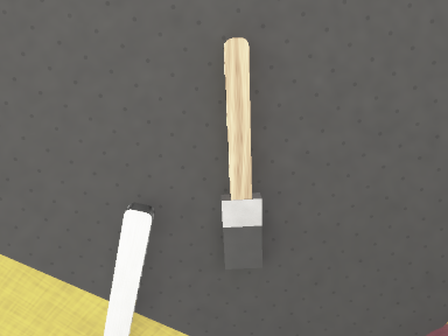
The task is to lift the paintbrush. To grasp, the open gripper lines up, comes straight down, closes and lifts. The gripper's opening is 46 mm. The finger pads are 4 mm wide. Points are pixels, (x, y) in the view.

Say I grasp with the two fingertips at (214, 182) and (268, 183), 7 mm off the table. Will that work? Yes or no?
Yes
